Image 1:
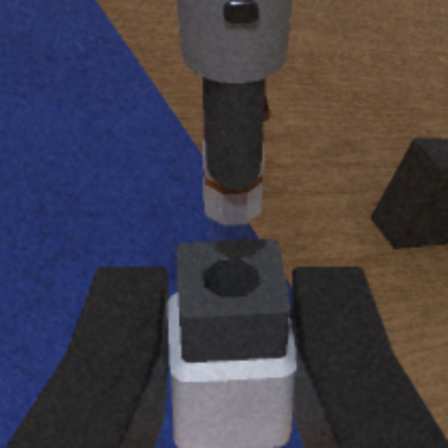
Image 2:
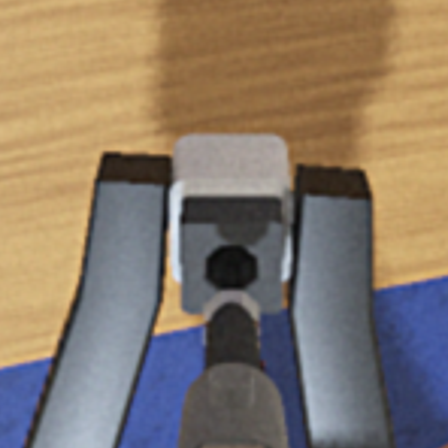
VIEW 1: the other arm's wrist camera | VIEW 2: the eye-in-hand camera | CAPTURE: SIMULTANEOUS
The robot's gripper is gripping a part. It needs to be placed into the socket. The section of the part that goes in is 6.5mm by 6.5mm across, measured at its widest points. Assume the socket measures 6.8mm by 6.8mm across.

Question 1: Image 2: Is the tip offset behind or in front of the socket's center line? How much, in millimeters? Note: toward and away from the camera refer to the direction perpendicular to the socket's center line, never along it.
0 mm
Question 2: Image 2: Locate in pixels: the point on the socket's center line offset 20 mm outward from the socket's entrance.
(231, 351)
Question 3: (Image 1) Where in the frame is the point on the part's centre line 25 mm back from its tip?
(234, 17)
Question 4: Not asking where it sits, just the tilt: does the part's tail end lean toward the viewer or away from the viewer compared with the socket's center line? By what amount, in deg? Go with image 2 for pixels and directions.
0°
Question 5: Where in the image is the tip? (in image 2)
(231, 312)
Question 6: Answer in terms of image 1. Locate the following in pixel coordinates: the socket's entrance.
(231, 276)
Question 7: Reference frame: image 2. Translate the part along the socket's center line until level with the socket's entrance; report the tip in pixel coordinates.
(231, 269)
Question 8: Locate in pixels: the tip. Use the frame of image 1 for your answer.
(232, 208)
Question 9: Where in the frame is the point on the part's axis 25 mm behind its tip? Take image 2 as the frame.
(232, 431)
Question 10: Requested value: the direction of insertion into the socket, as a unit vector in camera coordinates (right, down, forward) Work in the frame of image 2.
[0.02, -0.60, 0.80]
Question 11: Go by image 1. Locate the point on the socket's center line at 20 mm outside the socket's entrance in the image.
(233, 145)
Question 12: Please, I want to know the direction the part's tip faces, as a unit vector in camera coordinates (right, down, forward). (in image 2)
[0.02, -0.60, 0.80]
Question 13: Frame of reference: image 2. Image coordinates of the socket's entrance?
(231, 269)
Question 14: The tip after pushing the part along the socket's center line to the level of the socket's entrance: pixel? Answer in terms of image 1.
(231, 276)
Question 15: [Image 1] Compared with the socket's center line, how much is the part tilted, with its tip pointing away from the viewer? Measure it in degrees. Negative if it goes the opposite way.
0
